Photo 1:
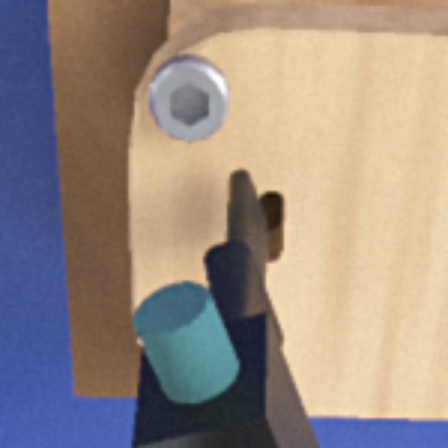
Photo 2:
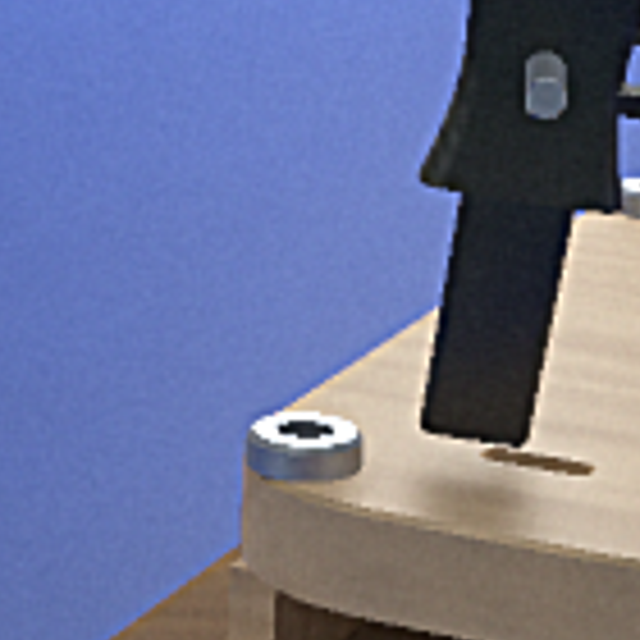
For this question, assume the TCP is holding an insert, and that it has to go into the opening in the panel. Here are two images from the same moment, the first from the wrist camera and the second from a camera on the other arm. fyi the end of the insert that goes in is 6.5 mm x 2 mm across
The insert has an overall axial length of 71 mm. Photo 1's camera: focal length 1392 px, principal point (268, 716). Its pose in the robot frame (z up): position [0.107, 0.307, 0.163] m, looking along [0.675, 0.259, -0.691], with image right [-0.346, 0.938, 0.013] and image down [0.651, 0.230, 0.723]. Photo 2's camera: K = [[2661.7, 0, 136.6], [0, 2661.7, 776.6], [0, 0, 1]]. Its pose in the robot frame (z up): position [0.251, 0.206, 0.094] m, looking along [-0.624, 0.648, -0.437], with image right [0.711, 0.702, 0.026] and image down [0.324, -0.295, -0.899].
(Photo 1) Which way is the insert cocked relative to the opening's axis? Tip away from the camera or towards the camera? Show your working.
If it were straight, the insert would be seen about 26° from end-on
It's seen about 32° from end-on
Its rear end leans 32 - 26 = 6° away from the camera, so its tip points towards the camera
Final answer: towards

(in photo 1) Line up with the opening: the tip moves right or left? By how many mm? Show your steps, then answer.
Tip at (248, 199), opening at (270, 227)
Gap along the axis ≈ 1.7 mm
Pushed straight in, it lands at (248, 191)
Its miss has a component of 21.5 px left
Scale that way ≈ 10.98 px/mm
Offset = 21.5 / 10.98 = 2.0 mm
Final answer: right, 2.0 mm

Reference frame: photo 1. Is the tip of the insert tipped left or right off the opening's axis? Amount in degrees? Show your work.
Tip at (248, 199)
30 mm back along its center line: (240, 423)
If it were straight, that would be at (249, 387)
The difference has a component of 10.1 px left
At about 13.26 px/mm, that's 10.1 / 13.26 = 0.8 mm
Its rear end leans asin(0.8 / 30) = 2° that way, so its tip points right
Final answer: right, 2°

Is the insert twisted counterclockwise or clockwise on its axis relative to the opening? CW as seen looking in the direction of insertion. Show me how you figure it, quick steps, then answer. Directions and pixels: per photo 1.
Across its tip, its midline runs from (237, 202) to (259, 196)
Matched to the opening, that would run from (237, 199) to (259, 200)
So it's rolled about 20° counterclockwise
Final answer: counterclockwise

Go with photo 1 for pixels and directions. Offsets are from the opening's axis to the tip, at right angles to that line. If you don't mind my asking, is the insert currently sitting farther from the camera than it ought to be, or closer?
closer

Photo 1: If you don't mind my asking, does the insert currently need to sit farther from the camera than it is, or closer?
farther

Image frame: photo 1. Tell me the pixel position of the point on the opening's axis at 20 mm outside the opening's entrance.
(274, 344)

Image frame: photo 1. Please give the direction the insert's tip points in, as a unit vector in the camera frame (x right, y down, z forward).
[0.01, -0.79, 0.61]

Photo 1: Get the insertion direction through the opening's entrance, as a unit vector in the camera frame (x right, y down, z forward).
[-0.01, -0.72, 0.69]

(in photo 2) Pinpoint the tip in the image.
(473, 435)

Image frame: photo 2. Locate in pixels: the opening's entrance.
(537, 461)

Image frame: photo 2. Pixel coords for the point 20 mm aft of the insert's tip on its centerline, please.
(537, 97)

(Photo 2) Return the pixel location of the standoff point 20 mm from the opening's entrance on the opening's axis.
(570, 120)

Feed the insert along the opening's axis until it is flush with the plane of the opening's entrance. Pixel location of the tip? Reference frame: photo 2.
(470, 462)
